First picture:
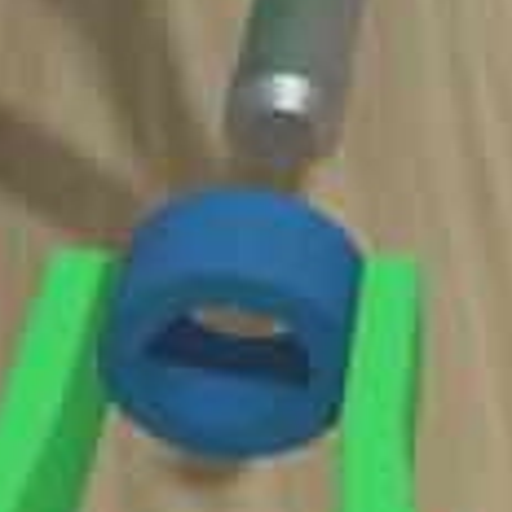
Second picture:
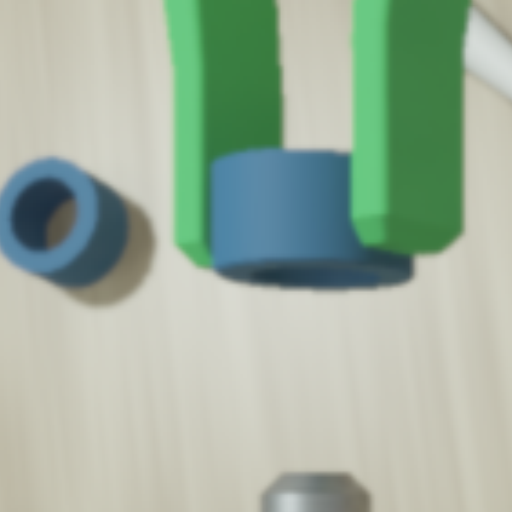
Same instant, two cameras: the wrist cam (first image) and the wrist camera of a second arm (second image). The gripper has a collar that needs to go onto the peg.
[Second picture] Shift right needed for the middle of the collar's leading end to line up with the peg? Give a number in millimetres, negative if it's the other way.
0.0
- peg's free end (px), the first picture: (279,137)
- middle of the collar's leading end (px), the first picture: (247,279)
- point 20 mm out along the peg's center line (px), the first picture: (244,297)
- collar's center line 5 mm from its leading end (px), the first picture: (238,324)
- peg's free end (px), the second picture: (316,472)
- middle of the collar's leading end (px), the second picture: (315,277)
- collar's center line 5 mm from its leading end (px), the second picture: (315,223)
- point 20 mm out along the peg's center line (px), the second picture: (315,255)
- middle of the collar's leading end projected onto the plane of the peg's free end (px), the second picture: (316,472)
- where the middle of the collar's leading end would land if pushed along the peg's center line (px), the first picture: (279,137)
